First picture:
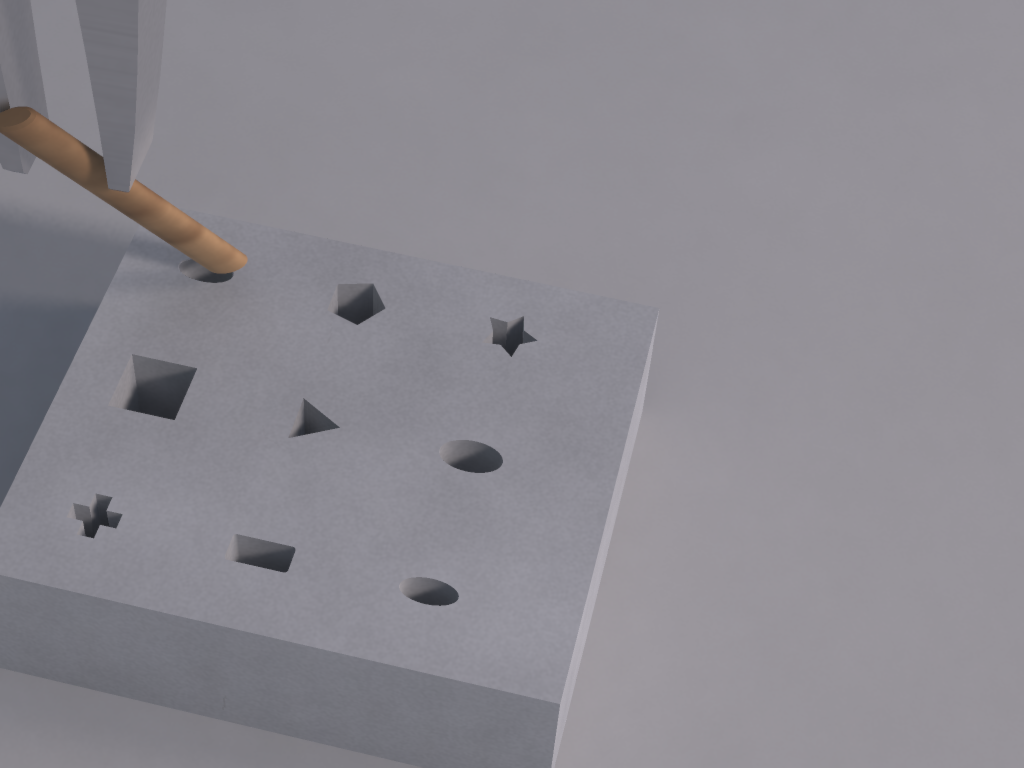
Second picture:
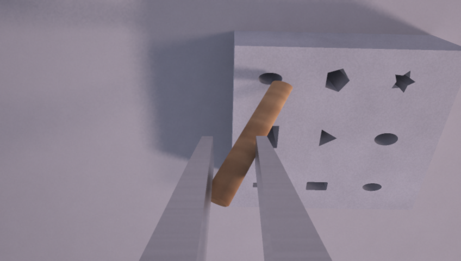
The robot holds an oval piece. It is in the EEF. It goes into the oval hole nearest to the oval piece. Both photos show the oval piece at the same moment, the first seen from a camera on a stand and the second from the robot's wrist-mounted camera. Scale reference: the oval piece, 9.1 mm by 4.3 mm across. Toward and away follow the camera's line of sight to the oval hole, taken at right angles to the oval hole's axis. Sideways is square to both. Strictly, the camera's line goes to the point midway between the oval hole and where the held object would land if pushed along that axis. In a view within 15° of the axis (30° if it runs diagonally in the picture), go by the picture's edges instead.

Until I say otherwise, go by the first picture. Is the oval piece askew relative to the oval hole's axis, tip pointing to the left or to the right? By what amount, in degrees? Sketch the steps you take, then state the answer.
Tip at [228, 263]
50 mm back along its center line: [47, 141]
If it were straight, that would be at [211, 52]
The difference has a component of 172.0 px to the left
At about 6.34 px/mm, that's 172.0 / 6.34 = 27.1 mm
Its tail end leans asin(27.1 / 50) = 33° that way, so its tip points to the right
=> 33° right
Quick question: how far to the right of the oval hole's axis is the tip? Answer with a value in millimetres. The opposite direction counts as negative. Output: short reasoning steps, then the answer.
Tip at [228, 263], oval hole at [205, 270]
Gap along the axis ≈ 4.1 mm
Pushed straight in, it lands at [230, 279]
Its miss has a component of 23.5 px to the right
Scale that way ≈ 5.56 px/mm
Offset = 23.5 / 5.56 = 4.2 mm
=> 4.2
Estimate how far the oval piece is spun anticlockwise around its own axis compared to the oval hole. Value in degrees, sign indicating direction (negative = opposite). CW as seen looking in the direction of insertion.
2
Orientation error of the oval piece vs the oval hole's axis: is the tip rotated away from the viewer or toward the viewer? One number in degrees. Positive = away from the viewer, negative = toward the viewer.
12
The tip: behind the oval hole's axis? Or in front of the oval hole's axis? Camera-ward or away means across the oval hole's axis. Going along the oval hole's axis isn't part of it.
in front
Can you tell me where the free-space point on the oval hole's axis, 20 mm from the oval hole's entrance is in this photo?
[198, 192]
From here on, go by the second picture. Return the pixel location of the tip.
[282, 84]
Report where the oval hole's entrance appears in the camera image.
[270, 78]
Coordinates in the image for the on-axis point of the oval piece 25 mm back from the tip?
[258, 126]
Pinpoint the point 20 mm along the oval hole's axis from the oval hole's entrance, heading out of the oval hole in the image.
[275, 97]
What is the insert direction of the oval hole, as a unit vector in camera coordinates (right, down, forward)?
[0.00, -0.48, 0.88]
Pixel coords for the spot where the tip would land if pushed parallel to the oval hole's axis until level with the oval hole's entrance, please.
[281, 81]
